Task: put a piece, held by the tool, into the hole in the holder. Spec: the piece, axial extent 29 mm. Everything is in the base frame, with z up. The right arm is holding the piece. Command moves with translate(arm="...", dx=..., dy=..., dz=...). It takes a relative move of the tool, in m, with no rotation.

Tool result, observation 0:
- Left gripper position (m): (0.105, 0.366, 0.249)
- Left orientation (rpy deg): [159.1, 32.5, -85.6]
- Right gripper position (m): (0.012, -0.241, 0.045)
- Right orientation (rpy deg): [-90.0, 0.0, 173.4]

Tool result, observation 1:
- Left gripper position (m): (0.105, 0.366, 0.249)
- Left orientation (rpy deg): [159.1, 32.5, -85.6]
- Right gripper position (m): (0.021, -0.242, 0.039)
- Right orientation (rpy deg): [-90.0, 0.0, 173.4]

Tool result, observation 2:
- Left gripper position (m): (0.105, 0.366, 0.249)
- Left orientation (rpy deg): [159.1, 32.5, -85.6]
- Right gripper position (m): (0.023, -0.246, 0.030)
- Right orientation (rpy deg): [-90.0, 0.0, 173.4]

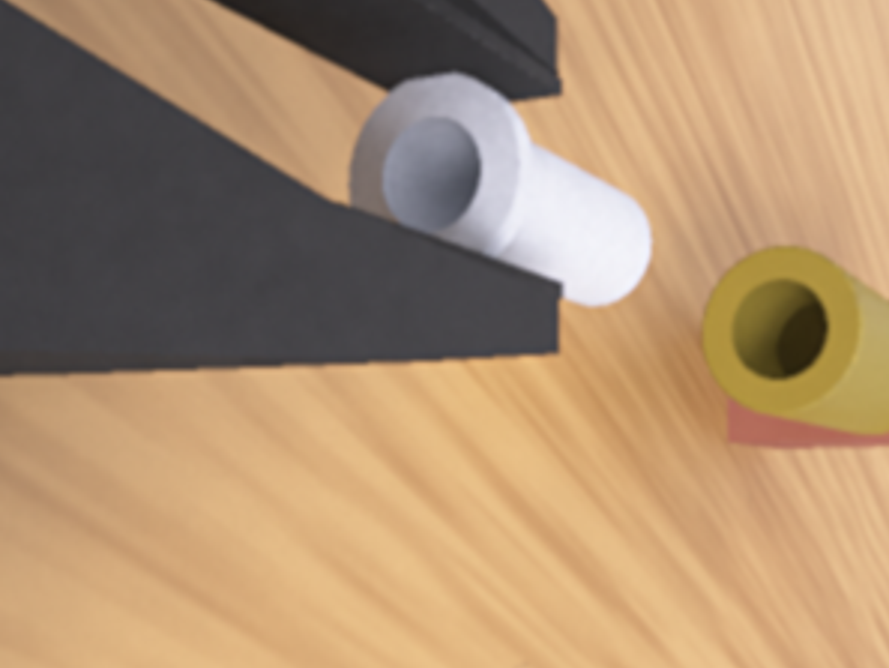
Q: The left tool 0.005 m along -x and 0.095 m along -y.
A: translate(arm="left", dx=-0.005, dy=-0.095, dz=0.000)
